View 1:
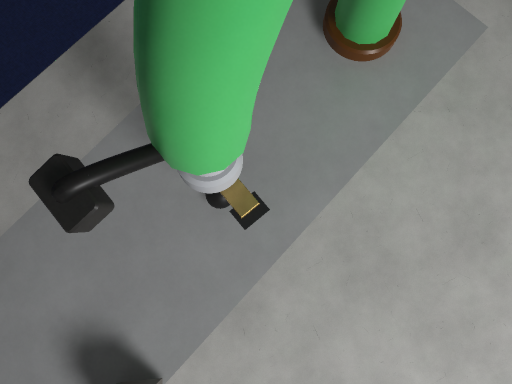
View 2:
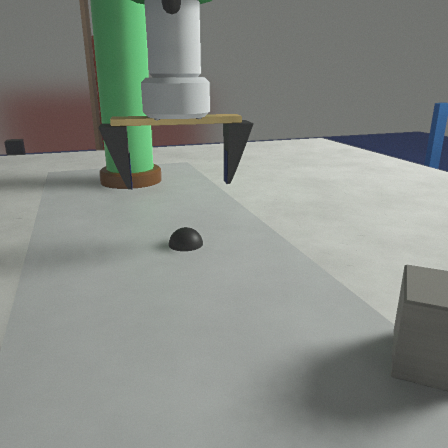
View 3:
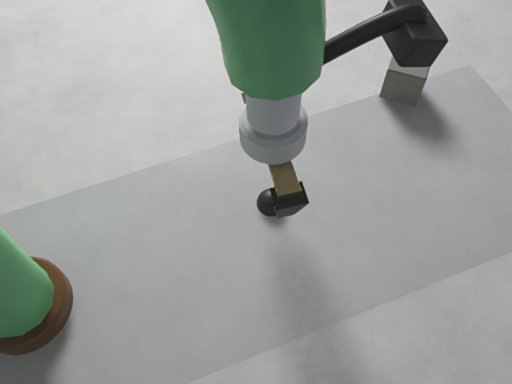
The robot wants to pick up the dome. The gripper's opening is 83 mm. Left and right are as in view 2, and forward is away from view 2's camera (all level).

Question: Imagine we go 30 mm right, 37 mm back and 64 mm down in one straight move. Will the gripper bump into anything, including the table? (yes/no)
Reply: yes
